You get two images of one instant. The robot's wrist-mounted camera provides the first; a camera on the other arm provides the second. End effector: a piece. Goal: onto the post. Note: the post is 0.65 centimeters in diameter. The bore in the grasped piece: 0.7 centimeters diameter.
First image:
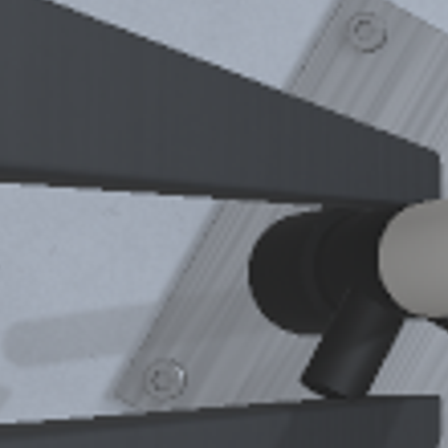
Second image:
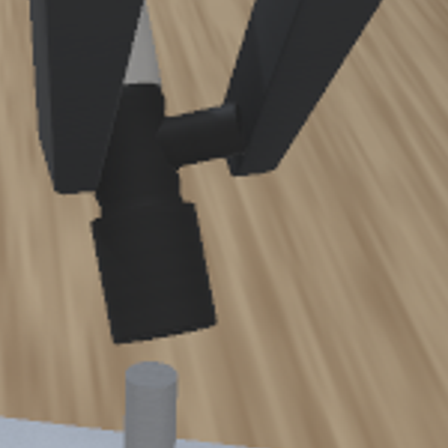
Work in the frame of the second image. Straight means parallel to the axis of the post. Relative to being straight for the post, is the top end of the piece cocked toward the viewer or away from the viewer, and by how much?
Away from the viewer, 32°
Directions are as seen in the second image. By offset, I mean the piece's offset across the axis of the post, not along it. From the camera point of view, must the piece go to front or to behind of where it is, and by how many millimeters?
To behind, 4 mm
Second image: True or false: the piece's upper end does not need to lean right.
false
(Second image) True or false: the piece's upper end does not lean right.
true
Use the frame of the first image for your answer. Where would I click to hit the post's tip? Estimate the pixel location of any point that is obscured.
(368, 275)
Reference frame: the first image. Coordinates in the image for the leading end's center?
(307, 274)
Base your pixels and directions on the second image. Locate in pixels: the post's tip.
(151, 374)
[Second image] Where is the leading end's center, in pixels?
(165, 334)
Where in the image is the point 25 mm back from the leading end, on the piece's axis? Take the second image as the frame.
(125, 125)
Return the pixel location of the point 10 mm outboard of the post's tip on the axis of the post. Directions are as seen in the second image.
(153, 302)
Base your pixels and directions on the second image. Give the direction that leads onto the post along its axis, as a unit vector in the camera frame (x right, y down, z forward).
[-0.05, 0.84, 0.54]
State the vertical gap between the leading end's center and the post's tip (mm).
8 mm
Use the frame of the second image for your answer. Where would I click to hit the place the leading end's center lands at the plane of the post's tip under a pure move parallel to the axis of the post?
(163, 393)
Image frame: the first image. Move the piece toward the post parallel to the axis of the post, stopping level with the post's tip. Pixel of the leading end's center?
(323, 275)
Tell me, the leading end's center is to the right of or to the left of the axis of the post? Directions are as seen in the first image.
Left
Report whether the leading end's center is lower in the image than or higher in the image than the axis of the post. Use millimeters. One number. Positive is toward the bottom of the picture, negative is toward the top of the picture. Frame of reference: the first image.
0
